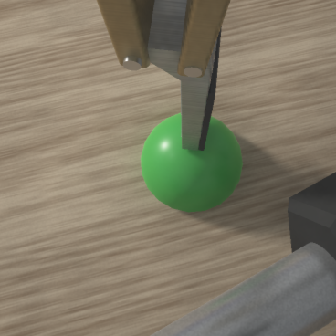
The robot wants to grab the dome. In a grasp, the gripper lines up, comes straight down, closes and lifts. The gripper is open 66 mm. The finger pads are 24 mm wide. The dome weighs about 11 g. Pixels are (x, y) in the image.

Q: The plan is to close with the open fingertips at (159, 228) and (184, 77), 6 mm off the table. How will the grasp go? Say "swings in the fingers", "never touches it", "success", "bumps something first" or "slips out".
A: success
